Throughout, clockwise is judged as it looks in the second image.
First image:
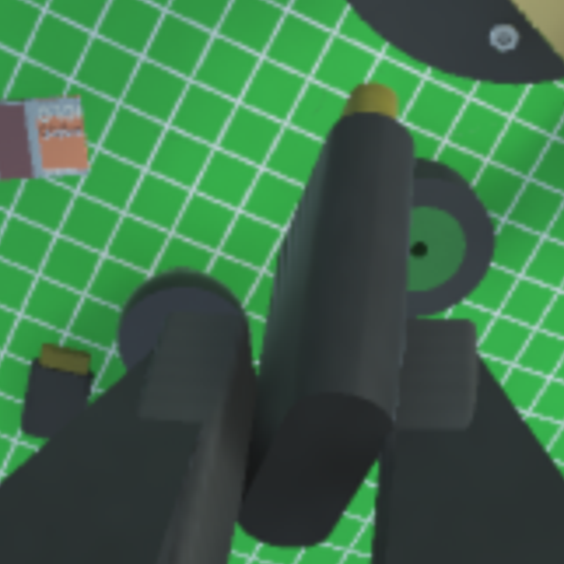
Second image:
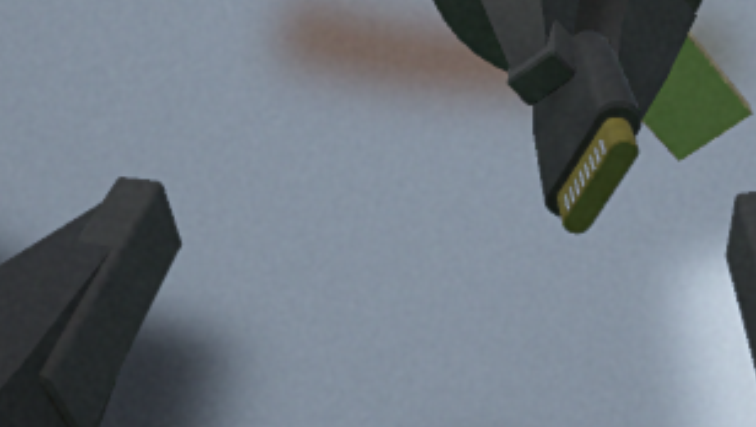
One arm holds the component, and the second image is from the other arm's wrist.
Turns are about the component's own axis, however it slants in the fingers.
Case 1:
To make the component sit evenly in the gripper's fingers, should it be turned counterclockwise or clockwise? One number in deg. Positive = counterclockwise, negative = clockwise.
-22

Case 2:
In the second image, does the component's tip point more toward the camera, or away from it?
Toward
